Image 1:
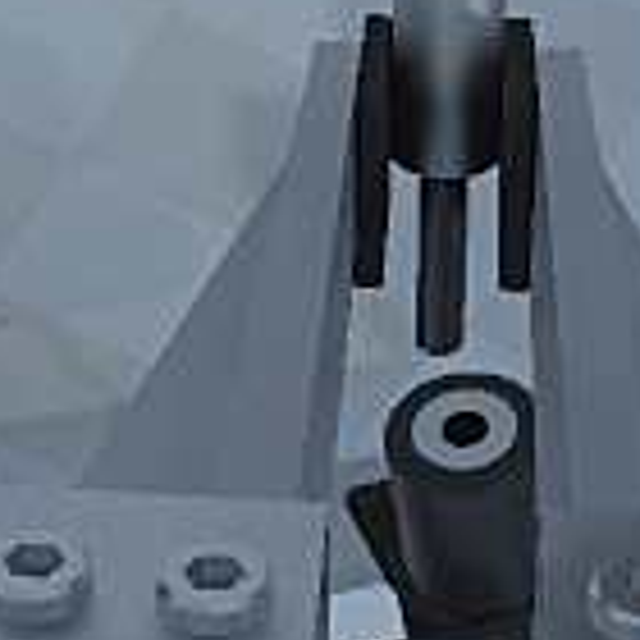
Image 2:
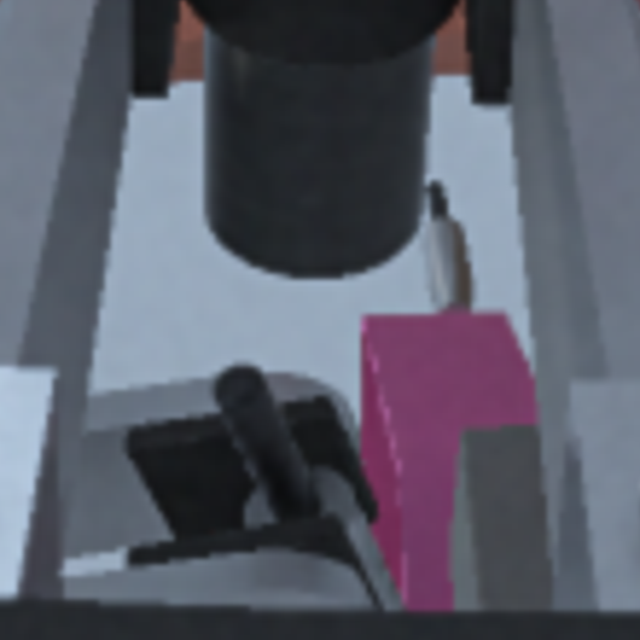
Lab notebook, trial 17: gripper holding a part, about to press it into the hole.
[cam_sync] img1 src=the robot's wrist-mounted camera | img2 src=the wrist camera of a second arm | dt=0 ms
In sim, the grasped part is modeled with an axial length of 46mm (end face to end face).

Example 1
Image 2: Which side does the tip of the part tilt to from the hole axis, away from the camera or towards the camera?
towards
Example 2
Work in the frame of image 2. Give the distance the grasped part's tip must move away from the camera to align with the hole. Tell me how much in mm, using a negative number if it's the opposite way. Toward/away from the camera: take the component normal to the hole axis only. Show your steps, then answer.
Image 2: tip at (235, 381), hole at (313, 209)
Image 1: tip at (439, 348), hole at (464, 429)
Let g be the gap along the axis, d the offset away from image 2's camera, and s the offset to the right in image 2
s ≈ -5.1 mm
In image 2 it looks 12.7 mm out along the axis: 0.74 g - 0.67 d - 0.01 s = 12.7
In image 1 it looks -1.1 mm across the axis (right is positive): 1.0 d + 0.06 s = -1.1
Solving: g = 16.4 mm, d = -0.8 mm
So: 0.8
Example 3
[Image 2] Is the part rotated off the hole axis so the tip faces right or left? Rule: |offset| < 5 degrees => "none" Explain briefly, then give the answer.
Tip at (235, 381)
10 mm back along its center line: (272, 456)
If it were straight, that would be at (234, 473)
The difference has a component of 37.0 px right
At about 13.57 px/mm, that's 37.0 / 13.57 = 2.7 mm
Its tail end leans asin(2.7 / 10) = 16° that way, so its tip points left
So: left
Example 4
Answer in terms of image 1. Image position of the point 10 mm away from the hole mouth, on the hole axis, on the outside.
(453, 355)
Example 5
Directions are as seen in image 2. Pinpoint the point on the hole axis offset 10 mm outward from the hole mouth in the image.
(309, 312)
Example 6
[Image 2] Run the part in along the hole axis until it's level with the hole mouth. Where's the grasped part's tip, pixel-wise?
(238, 214)
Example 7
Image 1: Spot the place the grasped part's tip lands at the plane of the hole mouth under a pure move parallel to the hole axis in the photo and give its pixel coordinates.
(458, 472)
